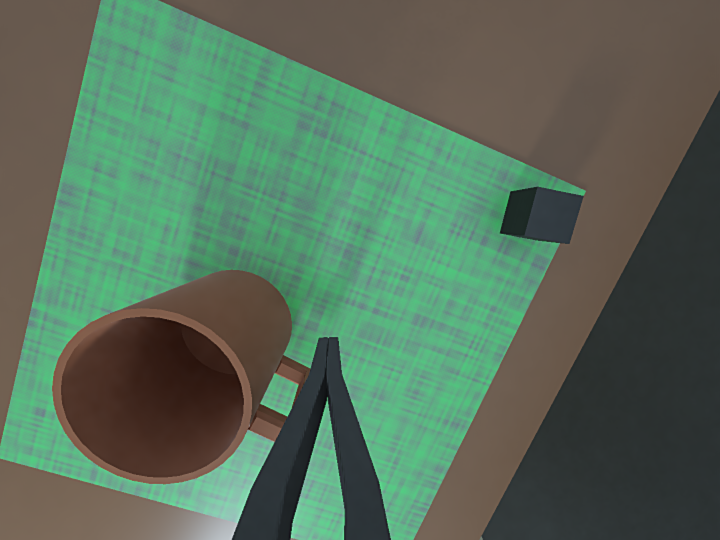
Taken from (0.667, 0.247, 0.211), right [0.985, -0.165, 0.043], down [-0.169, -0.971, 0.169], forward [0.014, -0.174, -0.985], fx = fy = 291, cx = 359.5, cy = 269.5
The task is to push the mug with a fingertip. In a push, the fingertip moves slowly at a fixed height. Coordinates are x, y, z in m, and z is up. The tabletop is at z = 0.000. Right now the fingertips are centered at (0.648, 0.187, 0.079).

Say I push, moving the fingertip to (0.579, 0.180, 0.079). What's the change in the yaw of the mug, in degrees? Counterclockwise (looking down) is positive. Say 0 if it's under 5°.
0
